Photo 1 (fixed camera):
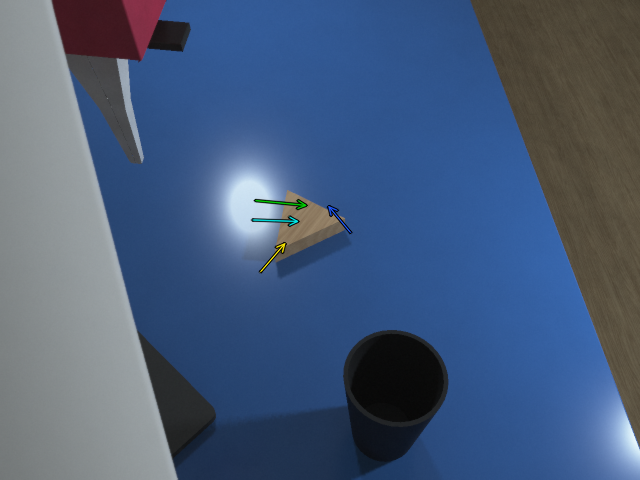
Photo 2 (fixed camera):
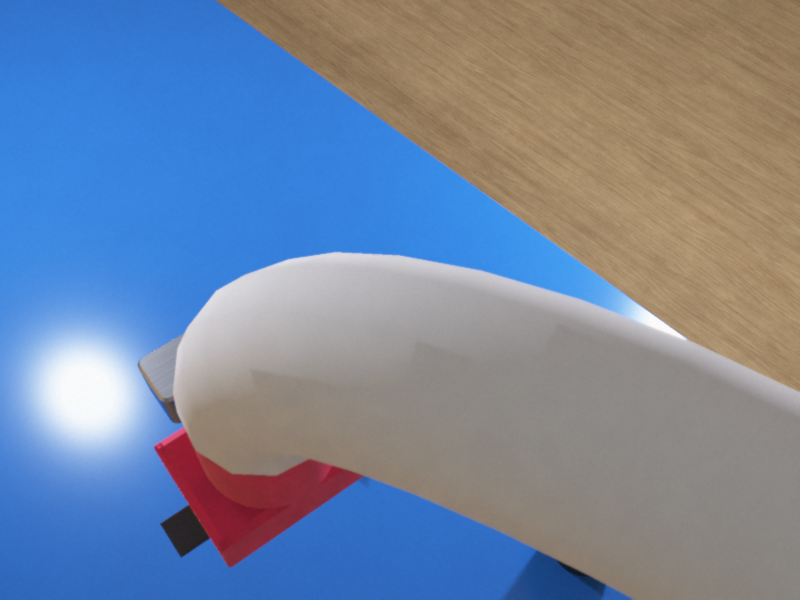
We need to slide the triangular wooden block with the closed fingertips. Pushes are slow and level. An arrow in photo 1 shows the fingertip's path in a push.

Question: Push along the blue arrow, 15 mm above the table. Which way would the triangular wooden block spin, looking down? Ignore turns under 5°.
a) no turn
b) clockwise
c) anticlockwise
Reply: c
